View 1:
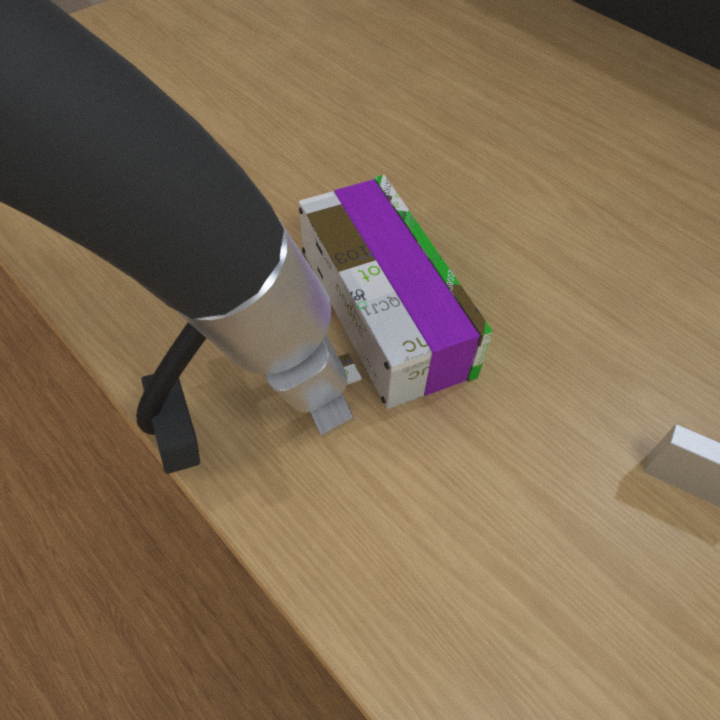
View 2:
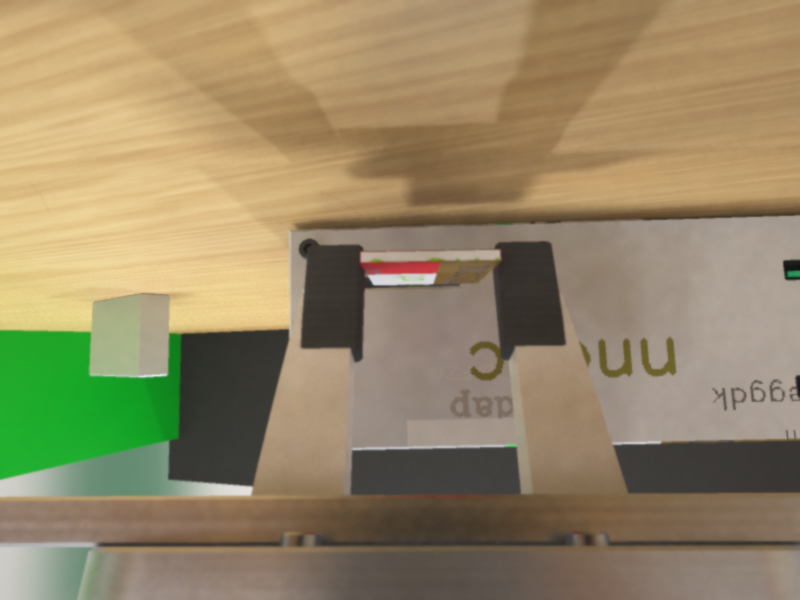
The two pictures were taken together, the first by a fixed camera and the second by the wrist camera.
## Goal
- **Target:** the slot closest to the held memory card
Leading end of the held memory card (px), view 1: (355, 366)
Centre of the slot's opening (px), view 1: (370, 365)
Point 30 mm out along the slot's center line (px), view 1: (332, 379)
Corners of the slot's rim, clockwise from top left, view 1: (363, 352), (377, 378), (377, 380), (363, 354)
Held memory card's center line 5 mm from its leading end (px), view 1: (348, 368)
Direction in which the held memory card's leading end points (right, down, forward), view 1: [0.92, -0.32, 0.24]
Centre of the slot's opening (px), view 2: (410, 281)
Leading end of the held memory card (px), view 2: (425, 279)
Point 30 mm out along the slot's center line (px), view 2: (410, 261)
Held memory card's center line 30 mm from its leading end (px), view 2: (430, 257)
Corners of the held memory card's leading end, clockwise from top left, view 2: (373, 276), (477, 274), (477, 283), (373, 285)
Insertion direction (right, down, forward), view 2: [0.03, 0.12, 0.99]
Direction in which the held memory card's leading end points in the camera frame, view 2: [0.03, 0.12, 0.99]
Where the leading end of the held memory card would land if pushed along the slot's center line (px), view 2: (424, 285)
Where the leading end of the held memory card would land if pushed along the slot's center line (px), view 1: (368, 361)
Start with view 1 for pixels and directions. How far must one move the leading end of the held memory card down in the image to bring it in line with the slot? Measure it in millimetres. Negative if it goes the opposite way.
3.6
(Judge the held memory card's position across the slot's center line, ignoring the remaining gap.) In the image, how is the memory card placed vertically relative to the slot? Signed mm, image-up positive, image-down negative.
+3.6 mm
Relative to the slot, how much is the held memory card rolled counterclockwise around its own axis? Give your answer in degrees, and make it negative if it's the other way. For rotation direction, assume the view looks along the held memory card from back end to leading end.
-1
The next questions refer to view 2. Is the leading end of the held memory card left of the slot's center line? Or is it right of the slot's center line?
Right
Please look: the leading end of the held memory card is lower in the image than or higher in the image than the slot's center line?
Lower
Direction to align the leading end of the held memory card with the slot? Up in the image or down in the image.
Up
